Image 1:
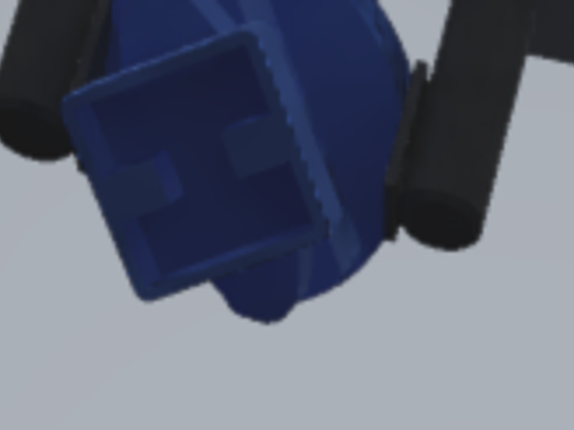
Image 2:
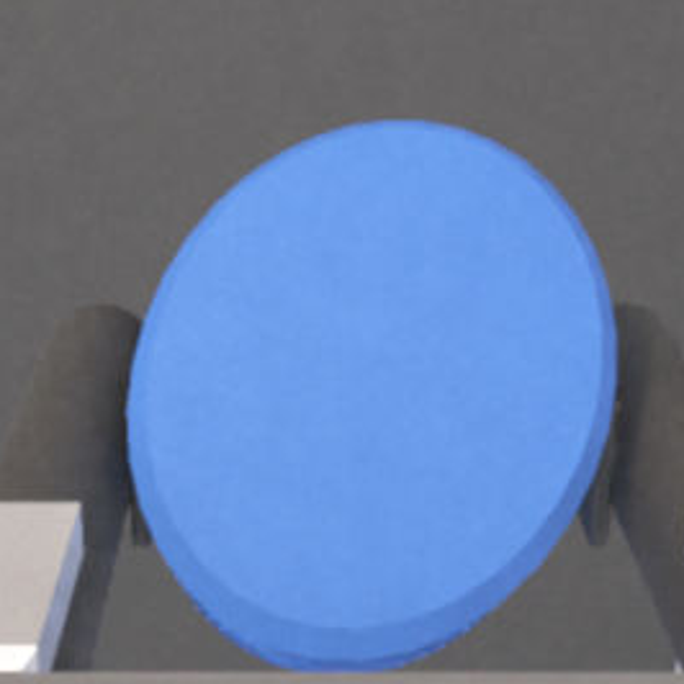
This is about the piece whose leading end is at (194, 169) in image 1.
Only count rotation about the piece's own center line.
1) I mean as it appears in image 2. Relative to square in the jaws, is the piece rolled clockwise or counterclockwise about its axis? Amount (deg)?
Clockwise, 31 deg
